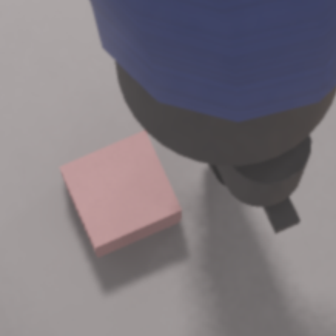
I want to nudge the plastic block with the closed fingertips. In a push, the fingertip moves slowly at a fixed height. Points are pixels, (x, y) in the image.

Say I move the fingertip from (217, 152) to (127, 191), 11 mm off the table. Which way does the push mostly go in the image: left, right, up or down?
left

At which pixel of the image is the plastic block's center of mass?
(121, 194)

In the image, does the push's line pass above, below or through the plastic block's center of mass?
Through it

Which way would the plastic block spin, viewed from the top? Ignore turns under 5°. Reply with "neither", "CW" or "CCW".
neither
